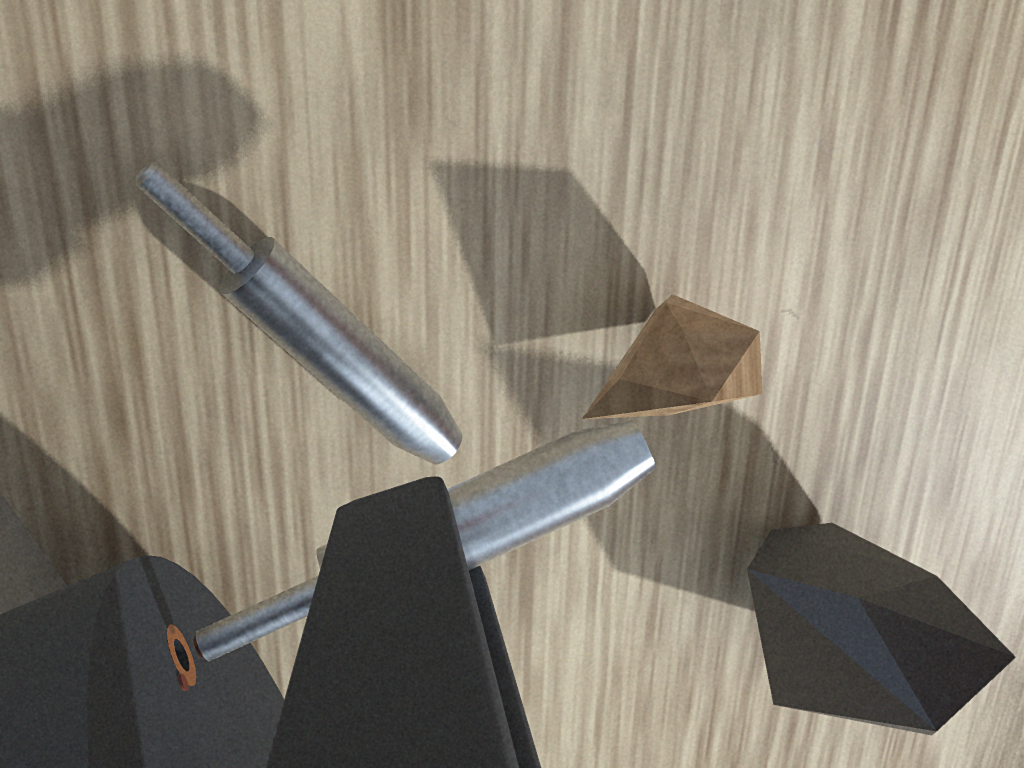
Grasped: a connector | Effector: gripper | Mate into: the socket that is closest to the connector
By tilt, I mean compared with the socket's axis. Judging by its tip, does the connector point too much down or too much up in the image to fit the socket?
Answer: down
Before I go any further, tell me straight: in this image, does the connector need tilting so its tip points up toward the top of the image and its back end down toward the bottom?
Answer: Yes
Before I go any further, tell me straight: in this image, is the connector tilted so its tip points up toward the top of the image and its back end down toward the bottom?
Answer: No
